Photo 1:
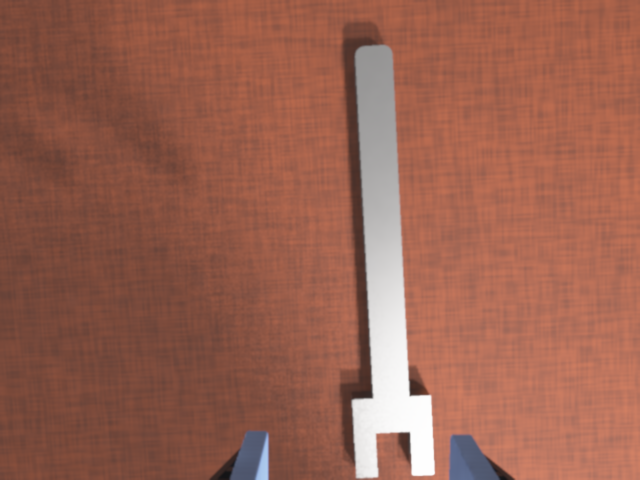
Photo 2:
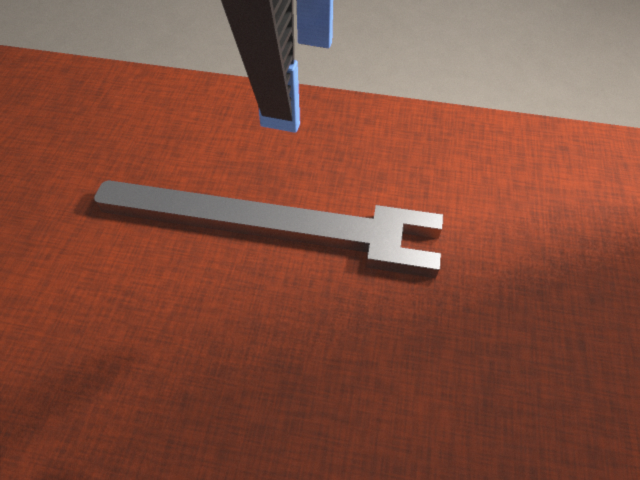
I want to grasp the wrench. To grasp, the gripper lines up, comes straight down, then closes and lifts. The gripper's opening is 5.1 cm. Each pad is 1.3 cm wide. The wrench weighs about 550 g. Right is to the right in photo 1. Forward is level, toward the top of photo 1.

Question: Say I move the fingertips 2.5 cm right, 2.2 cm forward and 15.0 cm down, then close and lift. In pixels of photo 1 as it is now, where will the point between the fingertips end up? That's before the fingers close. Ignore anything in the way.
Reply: (384, 289)

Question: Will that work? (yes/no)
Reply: yes
